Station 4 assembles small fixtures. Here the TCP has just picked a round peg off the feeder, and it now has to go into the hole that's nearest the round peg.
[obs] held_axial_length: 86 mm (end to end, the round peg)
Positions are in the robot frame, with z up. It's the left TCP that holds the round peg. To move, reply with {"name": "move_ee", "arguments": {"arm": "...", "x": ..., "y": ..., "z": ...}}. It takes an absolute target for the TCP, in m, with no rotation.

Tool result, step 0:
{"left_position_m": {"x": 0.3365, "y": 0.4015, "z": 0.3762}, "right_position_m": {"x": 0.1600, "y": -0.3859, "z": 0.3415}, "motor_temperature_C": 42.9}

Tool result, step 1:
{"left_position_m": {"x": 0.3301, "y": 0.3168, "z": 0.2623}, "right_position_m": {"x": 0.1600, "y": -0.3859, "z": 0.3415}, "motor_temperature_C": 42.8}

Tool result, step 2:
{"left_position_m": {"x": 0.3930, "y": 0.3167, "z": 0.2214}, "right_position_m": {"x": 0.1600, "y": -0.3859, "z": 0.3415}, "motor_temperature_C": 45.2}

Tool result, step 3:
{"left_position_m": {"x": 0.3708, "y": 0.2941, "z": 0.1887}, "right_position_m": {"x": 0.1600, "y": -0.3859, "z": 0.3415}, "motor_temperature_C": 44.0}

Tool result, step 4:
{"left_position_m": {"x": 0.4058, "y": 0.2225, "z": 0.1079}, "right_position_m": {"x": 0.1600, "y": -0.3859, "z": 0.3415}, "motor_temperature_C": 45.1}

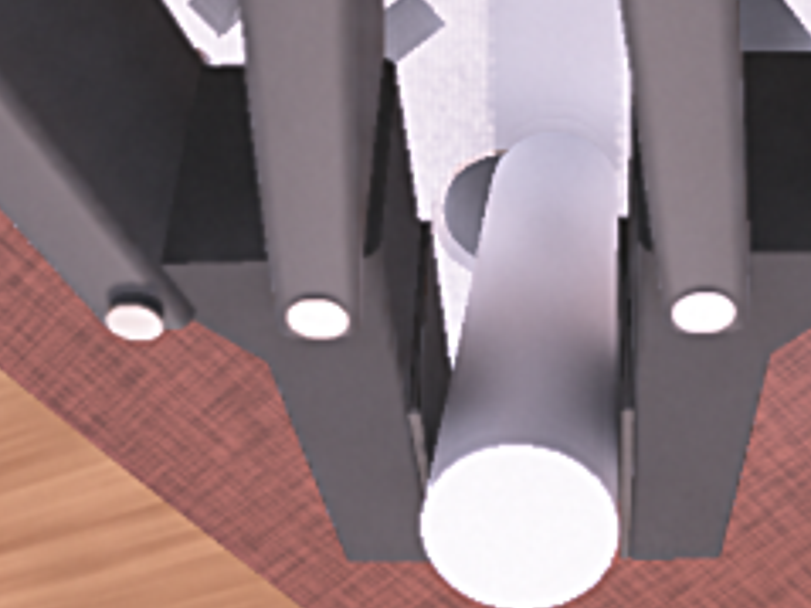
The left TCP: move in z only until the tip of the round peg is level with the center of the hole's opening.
{"name": "move_ee", "arguments": {"arm": "left", "x": 0.4058, "y": 0.2225, "z": 0.1048}}
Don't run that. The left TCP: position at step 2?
{"x": 0.3930, "y": 0.3167, "z": 0.2214}
